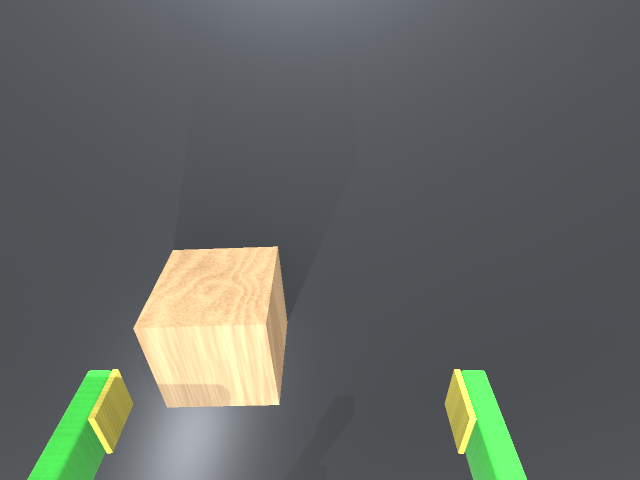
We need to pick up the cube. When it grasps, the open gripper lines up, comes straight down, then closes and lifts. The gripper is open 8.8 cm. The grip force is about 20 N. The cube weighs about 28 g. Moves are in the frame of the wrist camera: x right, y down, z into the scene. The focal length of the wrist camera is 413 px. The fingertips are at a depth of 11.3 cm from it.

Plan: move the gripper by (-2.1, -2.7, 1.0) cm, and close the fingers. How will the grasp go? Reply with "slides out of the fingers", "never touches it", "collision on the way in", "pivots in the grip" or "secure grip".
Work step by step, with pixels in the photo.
Open fingertips: (72, 282) and (367, 281)
Their height above the table: 2.0 cm
Way in: clear.
The fingers overlap it by 1.6 cm from their tips.
Width at the pads: 3.5 cm
Once gripped, the pads press on it head-on.
Weight: about 28 g
Center of mass: (224, 324), 1.7 cm horizontally from the middle of where it's gripped
The pads can hold that.
Answer: secure grip
